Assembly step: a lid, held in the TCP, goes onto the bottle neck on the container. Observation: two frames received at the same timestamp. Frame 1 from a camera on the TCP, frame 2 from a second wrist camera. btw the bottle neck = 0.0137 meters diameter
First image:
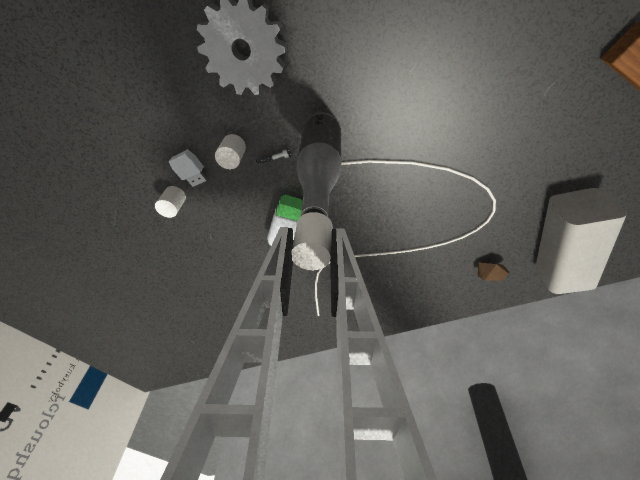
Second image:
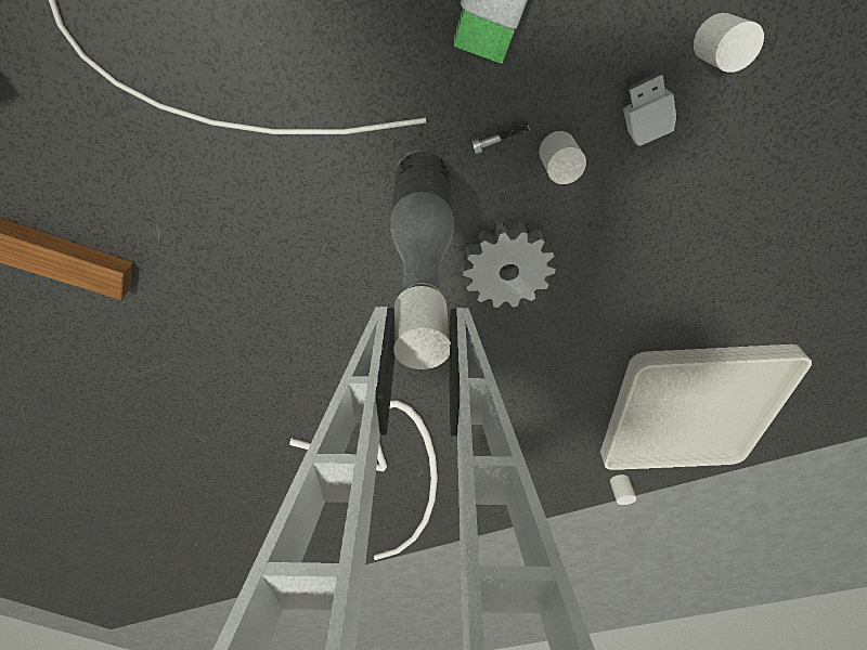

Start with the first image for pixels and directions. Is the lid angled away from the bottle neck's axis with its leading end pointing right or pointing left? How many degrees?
Right, 2 degrees

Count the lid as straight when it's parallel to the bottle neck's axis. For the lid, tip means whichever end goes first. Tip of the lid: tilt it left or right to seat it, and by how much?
Left by 2°

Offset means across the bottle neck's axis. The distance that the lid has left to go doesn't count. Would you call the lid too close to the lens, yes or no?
No
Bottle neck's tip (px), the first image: (314, 217)
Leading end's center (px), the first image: (314, 226)
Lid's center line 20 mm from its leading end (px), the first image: (310, 255)
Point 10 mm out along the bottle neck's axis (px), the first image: (313, 231)
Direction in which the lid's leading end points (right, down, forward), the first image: [0.08, -0.68, 0.73]
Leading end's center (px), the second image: (420, 306)
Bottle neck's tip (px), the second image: (422, 299)
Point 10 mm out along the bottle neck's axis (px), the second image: (422, 318)
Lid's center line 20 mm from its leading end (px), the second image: (422, 347)
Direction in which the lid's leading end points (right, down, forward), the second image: [-0.05, -0.66, 0.75]
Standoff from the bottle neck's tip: 5.1 mm
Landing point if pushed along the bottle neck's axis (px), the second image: (420, 296)
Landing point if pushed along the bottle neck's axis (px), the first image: (315, 219)

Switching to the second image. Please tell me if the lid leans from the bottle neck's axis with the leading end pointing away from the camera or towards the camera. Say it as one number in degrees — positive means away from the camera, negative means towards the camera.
1

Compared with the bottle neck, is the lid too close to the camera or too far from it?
Too close
